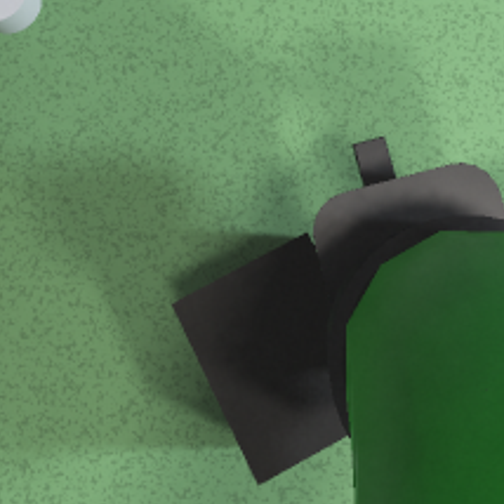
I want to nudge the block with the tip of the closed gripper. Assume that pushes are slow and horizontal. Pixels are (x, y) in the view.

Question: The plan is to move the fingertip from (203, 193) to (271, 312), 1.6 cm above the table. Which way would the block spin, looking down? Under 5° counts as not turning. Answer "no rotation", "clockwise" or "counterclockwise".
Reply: no rotation
